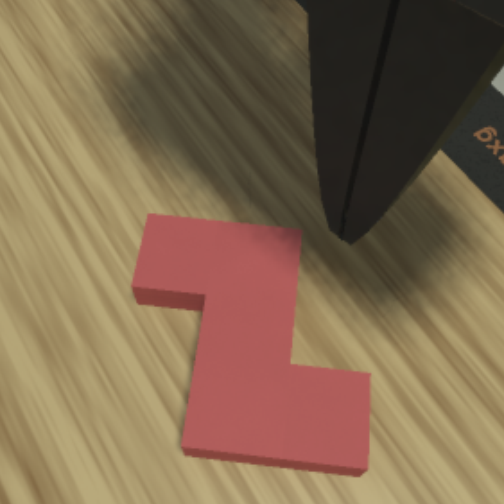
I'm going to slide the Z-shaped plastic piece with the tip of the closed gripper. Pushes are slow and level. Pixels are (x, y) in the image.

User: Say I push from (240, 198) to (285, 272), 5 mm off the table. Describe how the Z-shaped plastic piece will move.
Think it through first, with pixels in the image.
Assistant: In the image, it goes mostly down.
The center of mass is at (246, 336).
The push's line passes right of the center of mass.
Pushing down, right of the center of mass, turns it clockwise.
Answer: It slides, and turns clockwise by about 15° (seen from above).
